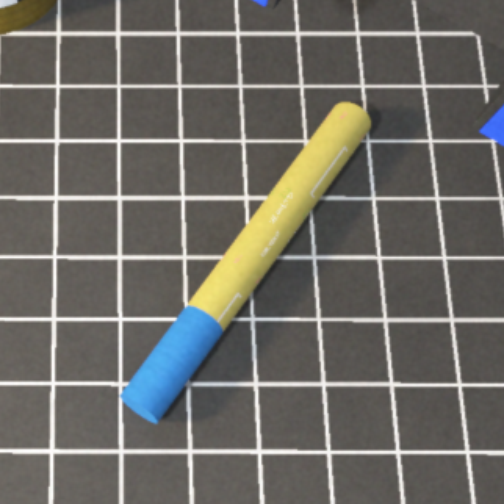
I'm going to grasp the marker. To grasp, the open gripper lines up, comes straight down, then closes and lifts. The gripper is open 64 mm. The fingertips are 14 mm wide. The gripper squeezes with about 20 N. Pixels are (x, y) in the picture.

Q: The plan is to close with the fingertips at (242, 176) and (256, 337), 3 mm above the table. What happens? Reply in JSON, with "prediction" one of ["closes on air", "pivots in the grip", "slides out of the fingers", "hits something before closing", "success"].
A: {"prediction": "success"}
